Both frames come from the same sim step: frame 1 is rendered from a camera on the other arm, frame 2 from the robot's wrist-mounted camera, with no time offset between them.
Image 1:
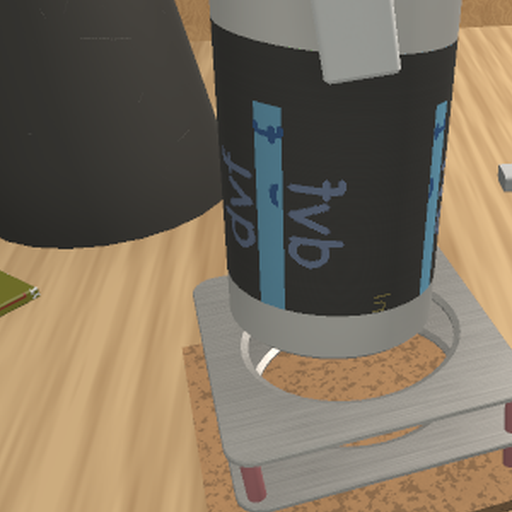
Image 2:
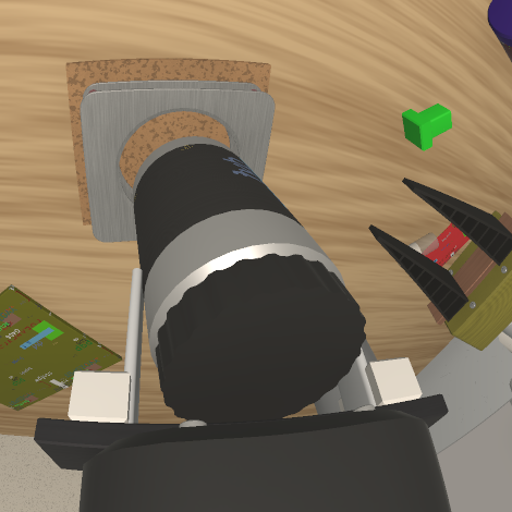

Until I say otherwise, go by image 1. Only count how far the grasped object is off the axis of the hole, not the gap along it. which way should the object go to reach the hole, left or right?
right
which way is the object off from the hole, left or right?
left
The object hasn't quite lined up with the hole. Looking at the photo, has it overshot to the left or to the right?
It has overshot to the left.
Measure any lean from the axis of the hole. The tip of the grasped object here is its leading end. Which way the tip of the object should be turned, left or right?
It should be turned to the right.
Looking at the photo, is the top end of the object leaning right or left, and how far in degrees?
Right, 7°
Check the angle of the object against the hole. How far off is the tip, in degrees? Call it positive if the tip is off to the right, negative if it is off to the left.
-7°
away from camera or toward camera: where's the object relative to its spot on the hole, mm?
toward camera, 4.0 mm
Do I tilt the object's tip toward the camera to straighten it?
No.
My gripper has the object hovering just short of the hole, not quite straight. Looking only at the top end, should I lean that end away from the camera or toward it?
Toward the camera.
